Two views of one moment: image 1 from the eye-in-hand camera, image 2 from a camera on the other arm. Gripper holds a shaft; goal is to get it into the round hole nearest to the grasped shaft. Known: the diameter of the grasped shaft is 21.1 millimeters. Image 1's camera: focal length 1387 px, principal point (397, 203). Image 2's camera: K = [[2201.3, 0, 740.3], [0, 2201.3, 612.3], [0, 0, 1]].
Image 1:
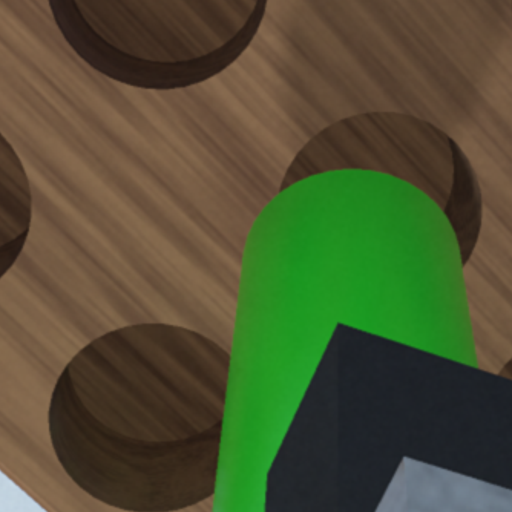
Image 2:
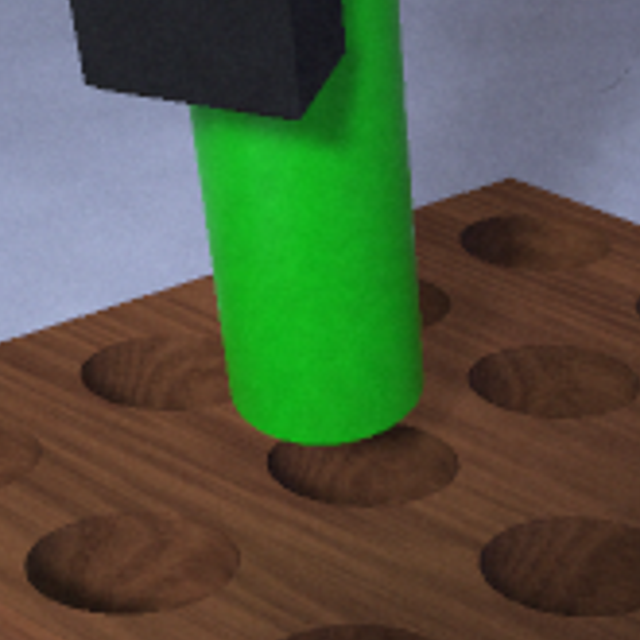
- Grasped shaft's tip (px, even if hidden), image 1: (351, 256)
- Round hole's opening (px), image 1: (380, 213)
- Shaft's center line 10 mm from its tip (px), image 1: (352, 310)
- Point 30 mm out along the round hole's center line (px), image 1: (419, 303)
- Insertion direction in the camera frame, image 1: [-0.12, -0.24, 0.96]
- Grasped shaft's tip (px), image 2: (329, 396)
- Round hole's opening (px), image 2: (363, 462)
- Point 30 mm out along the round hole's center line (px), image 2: (363, 212)
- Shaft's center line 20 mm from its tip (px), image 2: (313, 247)
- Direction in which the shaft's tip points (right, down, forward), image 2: [-0.05, 0.71, 0.70]
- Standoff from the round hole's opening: 9.1 mm
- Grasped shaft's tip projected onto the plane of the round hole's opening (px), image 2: (330, 470)
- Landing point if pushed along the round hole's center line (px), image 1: (343, 232)
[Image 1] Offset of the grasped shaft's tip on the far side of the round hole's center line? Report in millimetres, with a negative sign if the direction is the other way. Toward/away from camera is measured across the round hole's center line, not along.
0.5
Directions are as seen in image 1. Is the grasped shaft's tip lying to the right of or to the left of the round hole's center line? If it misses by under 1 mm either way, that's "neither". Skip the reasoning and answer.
Left
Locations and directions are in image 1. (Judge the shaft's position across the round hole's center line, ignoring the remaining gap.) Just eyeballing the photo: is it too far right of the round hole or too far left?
It's too far left.
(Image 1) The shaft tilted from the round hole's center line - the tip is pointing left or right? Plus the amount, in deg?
Right, 9°
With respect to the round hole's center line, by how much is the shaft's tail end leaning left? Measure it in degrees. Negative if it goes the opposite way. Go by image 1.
9
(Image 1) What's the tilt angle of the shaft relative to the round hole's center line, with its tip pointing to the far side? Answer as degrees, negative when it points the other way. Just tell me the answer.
-11
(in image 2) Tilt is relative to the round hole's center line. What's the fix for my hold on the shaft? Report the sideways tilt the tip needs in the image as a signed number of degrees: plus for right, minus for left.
-4°
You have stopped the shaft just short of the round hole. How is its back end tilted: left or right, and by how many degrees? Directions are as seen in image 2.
Left, 4°
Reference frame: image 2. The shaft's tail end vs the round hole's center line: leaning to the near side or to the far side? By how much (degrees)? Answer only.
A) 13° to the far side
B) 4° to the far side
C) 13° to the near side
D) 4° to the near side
C
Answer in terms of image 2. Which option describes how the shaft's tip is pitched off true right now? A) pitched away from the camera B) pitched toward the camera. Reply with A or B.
A
